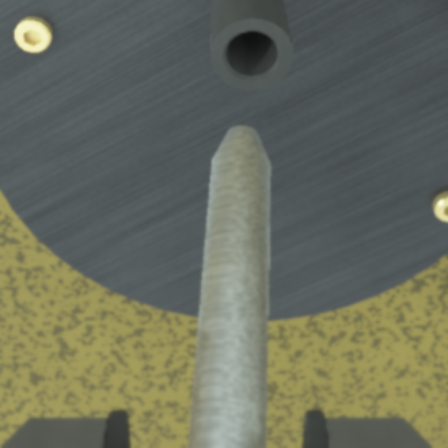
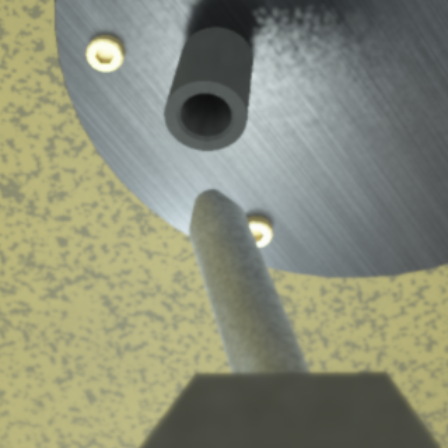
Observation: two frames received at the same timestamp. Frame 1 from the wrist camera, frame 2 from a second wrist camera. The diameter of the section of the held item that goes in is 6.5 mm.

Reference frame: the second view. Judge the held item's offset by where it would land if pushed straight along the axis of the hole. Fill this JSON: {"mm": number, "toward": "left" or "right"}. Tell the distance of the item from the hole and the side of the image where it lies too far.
{"mm": 2, "toward": "right"}
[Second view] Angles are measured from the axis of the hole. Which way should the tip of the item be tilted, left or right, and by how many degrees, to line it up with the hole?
Right, 21 degrees
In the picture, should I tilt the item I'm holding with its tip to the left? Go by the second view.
No
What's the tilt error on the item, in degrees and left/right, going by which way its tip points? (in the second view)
21° left
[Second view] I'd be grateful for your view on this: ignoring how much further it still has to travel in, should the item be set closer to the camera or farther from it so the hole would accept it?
closer
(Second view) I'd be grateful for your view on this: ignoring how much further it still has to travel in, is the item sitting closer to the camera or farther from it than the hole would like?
farther
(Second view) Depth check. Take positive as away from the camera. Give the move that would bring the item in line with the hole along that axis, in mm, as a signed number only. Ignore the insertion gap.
-1
